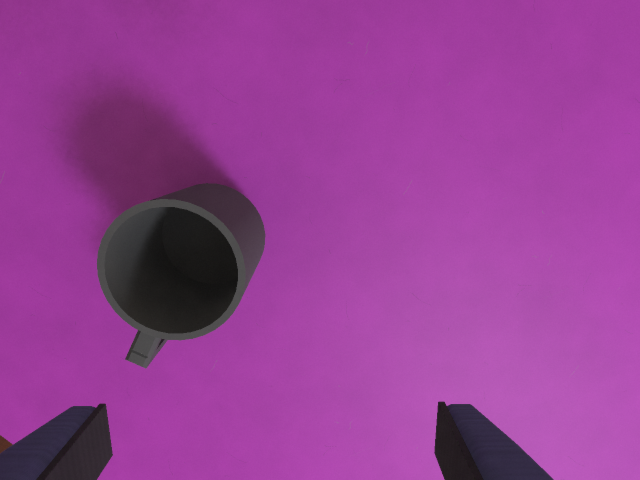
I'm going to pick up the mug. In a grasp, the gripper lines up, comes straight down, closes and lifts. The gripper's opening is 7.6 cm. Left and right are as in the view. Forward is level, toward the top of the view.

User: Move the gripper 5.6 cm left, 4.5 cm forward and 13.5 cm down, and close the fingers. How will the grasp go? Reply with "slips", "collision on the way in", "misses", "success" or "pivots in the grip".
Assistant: slips

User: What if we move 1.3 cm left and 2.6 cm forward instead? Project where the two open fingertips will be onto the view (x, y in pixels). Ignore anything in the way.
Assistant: (38, 326) and (386, 325)
